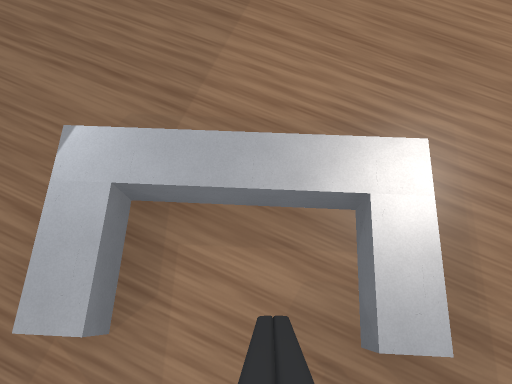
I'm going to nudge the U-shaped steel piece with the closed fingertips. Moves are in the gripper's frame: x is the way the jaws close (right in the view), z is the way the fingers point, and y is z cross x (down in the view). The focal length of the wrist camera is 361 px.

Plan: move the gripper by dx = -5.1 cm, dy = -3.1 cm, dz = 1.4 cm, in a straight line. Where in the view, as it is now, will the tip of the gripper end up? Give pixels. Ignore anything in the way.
[144, 243]

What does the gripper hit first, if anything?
Nothing
